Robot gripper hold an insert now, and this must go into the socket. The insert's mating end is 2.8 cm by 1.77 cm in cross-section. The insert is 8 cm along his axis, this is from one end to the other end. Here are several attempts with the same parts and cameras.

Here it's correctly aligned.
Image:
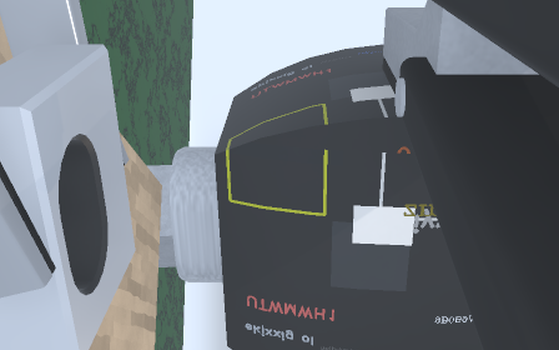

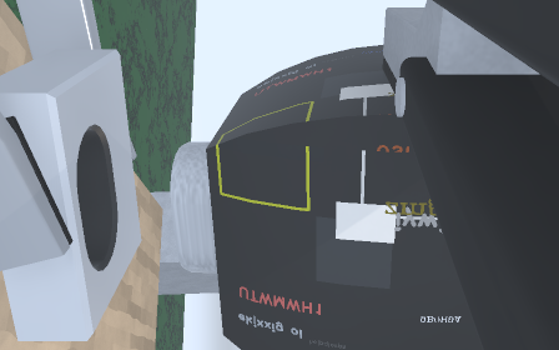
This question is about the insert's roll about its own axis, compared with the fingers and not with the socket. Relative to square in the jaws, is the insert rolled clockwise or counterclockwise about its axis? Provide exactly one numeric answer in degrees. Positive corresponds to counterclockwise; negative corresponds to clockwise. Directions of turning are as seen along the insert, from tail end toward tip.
0
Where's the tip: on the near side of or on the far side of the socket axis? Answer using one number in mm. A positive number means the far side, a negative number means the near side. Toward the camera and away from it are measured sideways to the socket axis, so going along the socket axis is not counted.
-8.1
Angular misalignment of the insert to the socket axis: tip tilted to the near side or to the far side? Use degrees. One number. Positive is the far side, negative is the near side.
+6
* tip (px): [185, 207]
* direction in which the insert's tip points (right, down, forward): [-0.99, -0.03, 0.10]

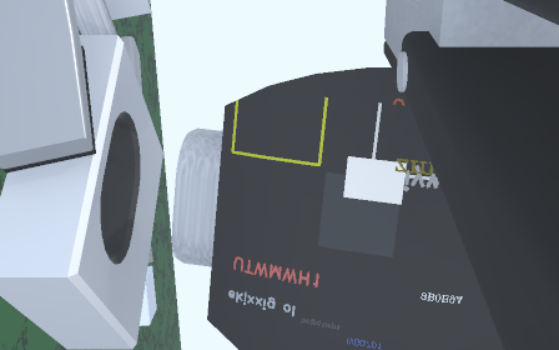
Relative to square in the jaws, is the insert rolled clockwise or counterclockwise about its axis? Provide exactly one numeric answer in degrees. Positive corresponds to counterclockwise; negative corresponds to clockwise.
-17
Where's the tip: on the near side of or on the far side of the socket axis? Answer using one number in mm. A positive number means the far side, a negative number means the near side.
-1.6
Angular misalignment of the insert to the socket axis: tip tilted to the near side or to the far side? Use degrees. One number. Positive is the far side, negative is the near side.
+4
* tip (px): [185, 195]
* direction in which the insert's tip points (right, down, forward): [-0.99, -0.11, 0.07]

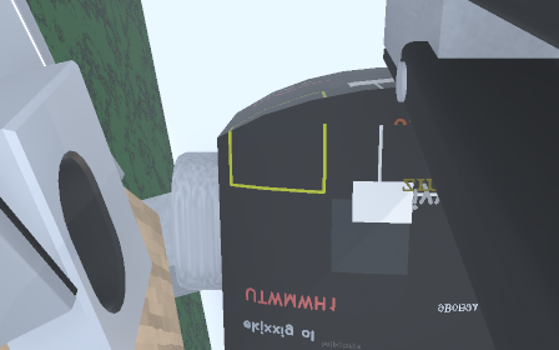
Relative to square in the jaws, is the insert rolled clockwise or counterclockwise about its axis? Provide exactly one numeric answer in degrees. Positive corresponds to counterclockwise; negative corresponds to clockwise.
-11
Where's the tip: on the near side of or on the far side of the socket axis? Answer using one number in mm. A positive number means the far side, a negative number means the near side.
+5.0
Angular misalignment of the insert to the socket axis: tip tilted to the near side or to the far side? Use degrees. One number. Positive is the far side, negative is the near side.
+1
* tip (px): [181, 221]
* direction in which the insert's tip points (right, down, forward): [-1.00, 0.00, 0.00]

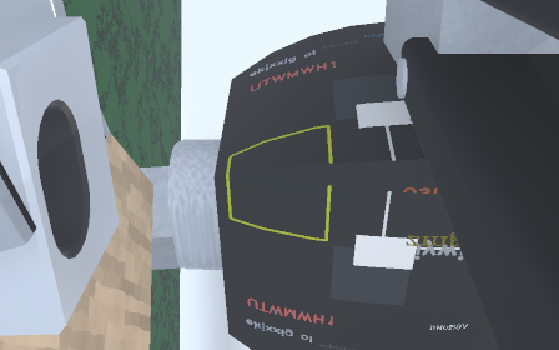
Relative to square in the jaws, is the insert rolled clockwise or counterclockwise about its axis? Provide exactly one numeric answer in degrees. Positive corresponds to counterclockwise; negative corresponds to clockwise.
+13
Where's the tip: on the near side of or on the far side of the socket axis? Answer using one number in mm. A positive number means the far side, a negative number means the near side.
-3.8
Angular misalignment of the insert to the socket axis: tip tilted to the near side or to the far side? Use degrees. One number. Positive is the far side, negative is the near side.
0
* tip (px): [179, 205]
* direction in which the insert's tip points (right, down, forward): [-1.00, -0.01, -0.01]
